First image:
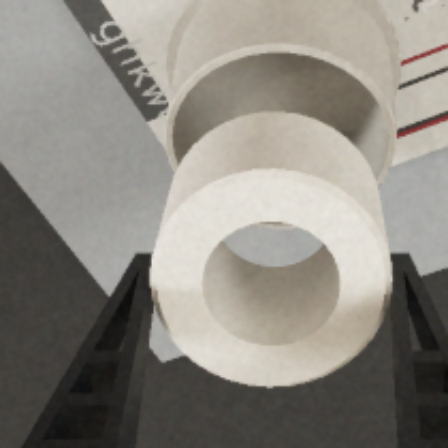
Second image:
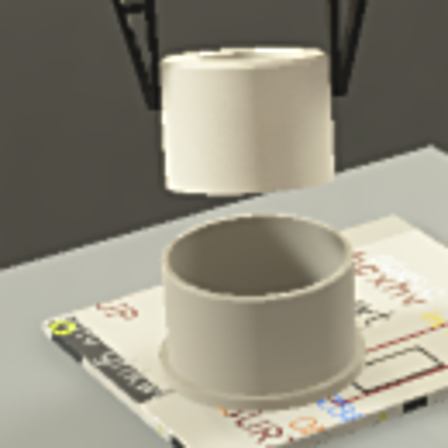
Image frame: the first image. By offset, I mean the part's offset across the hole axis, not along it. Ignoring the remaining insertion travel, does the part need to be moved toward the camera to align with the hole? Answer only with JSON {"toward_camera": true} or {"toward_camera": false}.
{"toward_camera": true}
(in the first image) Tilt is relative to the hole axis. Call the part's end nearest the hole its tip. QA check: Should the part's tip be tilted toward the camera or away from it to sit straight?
The tip should be tilted 17° toward the camera.
